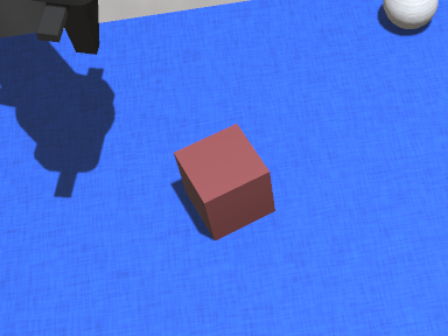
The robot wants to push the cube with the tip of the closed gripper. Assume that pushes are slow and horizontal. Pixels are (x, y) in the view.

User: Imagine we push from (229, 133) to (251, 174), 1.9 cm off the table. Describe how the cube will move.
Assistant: It slides, and turns clockwise by about 45° (seen from above).

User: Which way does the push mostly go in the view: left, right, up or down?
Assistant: down
